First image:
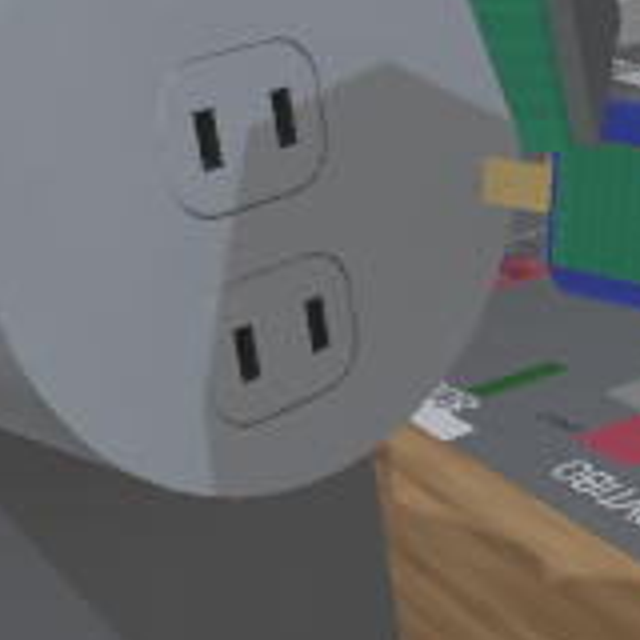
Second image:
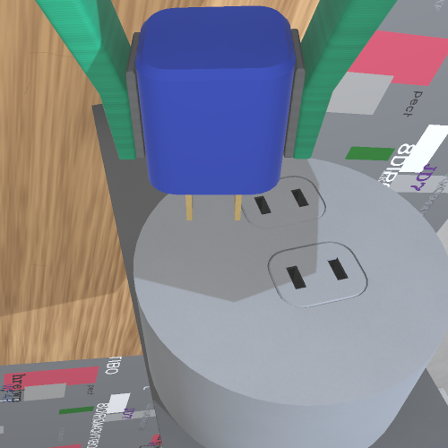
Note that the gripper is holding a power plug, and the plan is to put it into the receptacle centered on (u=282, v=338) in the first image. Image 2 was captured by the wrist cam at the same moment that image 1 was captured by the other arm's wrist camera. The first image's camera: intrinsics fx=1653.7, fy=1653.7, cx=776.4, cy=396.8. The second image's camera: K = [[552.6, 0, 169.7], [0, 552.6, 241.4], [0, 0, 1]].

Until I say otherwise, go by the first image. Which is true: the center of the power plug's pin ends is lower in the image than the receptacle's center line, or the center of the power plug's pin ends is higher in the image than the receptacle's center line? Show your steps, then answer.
Tip at (516, 179), receptacle at (282, 338)
Gap along the axis ≈ 21.4 mm
Pushed straight in, it lands at (409, 160)
Its miss has a component of 201.6 px toward the top of the picture
Scale that way ≈ 6.88 px/mm
Offset = 201.6 / 6.88 = 29.3 mm
Answer: higher
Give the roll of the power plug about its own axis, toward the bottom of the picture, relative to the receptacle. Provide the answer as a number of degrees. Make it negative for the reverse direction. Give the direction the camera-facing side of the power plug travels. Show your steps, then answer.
Across its tip, its midline runs from (514, 201) to (518, 156)
Matched to the receptacle, that would run from (519, 200) to (514, 157)
So it's rolled about 15° toward the top of the picture
Answer: -15
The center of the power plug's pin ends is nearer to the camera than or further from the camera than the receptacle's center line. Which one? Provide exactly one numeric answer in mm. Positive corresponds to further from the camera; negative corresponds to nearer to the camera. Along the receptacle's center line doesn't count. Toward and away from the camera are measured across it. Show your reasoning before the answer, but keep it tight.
The first image: tip at (516, 179), receptacle at (282, 338)
The second image: tip at (213, 212), receptacle at (281, 201)
Let g be the gap along the axis, d the offset away from the first image's camera, and s the offset downward in the first image
s ≈ -29.3 mm
In the first image it looks 24.8 mm out along the axis: 0.67 g + 0.74 d + 0.07 s = 24.8
In the second image it looks -17.5 mm across the axis (right is positive): -1.0 d + 0.02 s = -17.5
Solving: g = 21.4 mm, d = 16.9 mm
Answer: 16.9
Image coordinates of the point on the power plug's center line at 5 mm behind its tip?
(543, 183)
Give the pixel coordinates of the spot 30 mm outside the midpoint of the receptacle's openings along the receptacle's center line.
(435, 380)
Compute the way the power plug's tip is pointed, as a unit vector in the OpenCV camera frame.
[-0.83, -0.19, 0.53]
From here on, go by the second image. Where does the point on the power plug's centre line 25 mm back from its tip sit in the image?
(213, 140)
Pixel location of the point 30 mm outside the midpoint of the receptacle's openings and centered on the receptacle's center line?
(291, 127)
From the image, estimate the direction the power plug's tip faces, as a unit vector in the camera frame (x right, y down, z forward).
[0.05, 0.65, 0.76]
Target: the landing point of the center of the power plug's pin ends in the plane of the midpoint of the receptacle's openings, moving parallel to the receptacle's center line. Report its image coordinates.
(213, 262)
